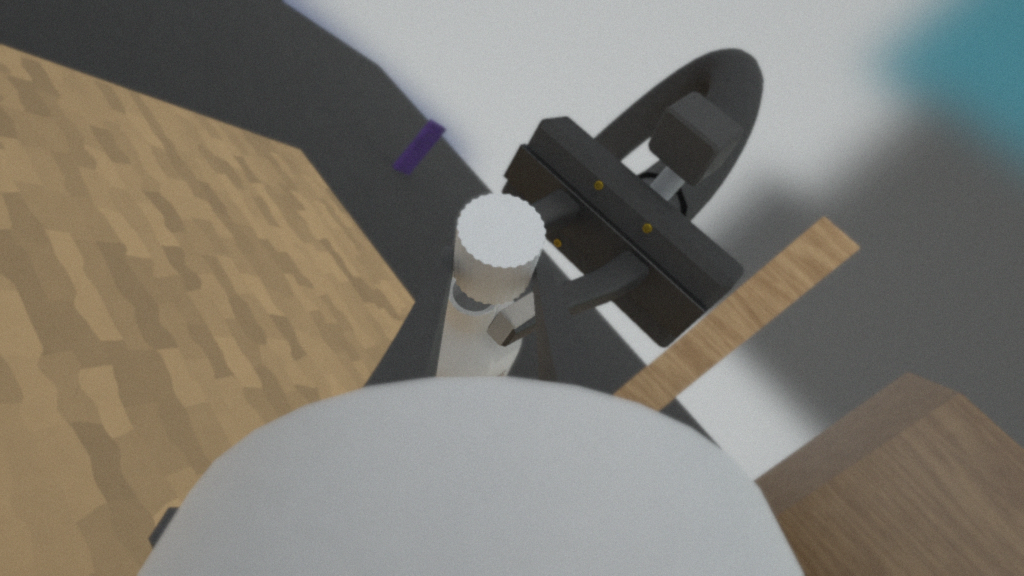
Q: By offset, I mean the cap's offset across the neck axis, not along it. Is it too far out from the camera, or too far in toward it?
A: Too far out from the camera, 1.4 mm.
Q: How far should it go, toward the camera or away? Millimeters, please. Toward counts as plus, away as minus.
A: +1.4 mm
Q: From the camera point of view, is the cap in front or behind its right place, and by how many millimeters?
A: Behind, 1.4 mm
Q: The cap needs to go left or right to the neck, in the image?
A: Left
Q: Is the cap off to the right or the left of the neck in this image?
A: The right
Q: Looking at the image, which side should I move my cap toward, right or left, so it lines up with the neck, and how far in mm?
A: Left, 4.2 mm
